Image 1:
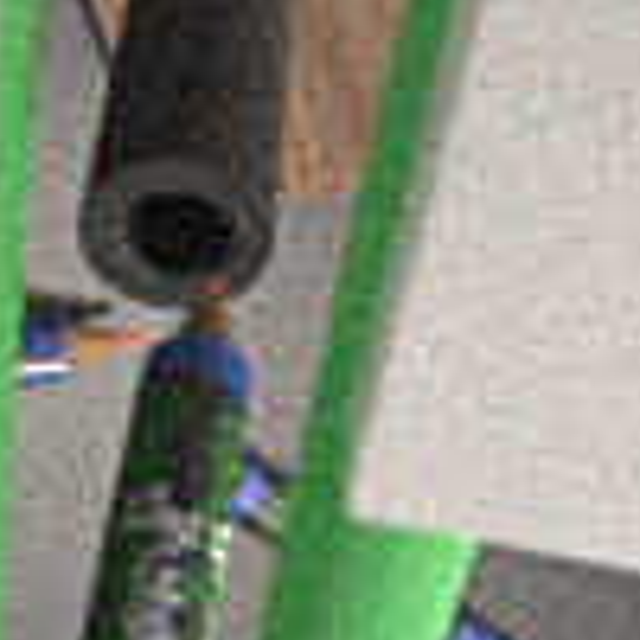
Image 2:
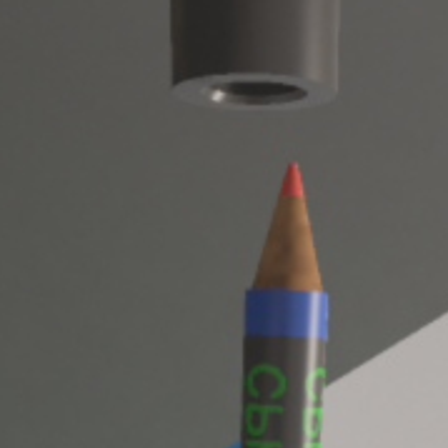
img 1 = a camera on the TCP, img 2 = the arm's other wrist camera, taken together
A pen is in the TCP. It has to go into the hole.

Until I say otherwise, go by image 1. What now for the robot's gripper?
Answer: Swing the pen's back end 2 deg right, pivoting on its leading end. Move the pen 3.9 mm left. Then push it straight in.
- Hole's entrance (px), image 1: [175, 237]
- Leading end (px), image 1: [215, 285]
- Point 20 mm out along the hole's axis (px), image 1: [153, 381]
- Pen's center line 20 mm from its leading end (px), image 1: [184, 435]
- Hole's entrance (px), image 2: [254, 93]
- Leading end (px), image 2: [292, 164]
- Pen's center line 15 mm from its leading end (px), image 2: [285, 317]
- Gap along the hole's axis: 6.6 mm
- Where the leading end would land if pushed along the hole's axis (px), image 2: [292, 92]
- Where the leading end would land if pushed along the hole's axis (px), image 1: [221, 240]

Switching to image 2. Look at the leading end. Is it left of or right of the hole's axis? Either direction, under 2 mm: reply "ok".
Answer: Right
